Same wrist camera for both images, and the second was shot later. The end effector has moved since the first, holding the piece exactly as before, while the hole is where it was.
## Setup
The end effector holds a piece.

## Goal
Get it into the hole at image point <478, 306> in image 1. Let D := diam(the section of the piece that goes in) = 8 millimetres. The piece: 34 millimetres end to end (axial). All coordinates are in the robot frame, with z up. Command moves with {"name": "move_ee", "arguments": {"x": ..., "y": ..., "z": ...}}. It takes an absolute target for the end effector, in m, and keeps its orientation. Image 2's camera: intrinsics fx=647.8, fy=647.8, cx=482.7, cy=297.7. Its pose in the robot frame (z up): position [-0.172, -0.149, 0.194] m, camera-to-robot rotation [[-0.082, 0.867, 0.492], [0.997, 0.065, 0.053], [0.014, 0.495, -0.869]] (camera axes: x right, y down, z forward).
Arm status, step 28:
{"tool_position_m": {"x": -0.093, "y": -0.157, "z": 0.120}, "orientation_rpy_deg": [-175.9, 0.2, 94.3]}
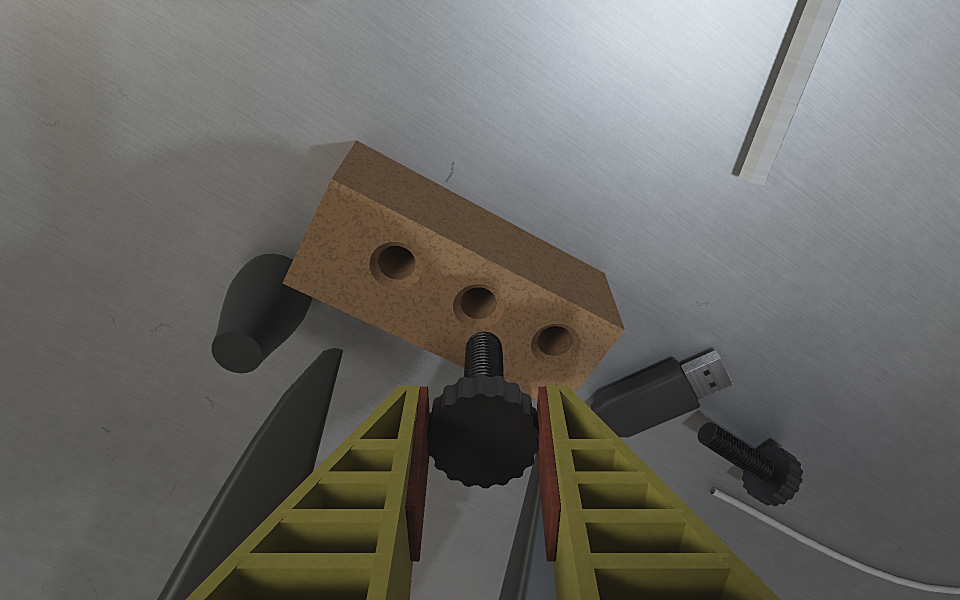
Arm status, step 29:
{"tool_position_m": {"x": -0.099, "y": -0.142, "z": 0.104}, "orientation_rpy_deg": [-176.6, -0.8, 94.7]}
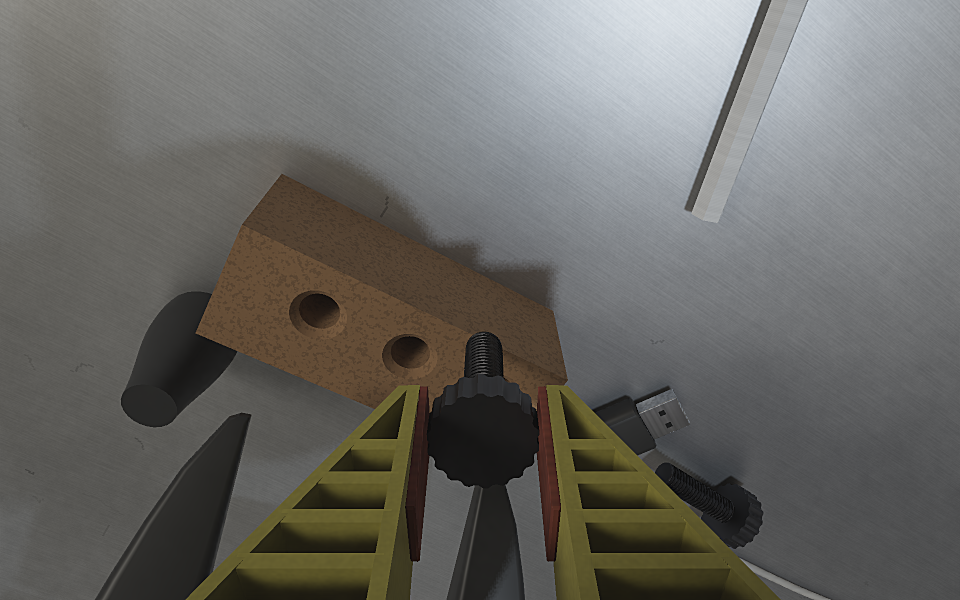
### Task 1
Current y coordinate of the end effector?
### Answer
-0.142
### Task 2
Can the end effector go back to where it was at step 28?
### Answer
{"name": "move_ee", "arguments": {"x": -0.093, "y": -0.157, "z": 0.120}}
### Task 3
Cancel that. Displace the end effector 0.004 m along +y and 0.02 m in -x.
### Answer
{"name": "move_ee", "arguments": {"x": -0.119, "y": -0.138, "z": 0.104}}
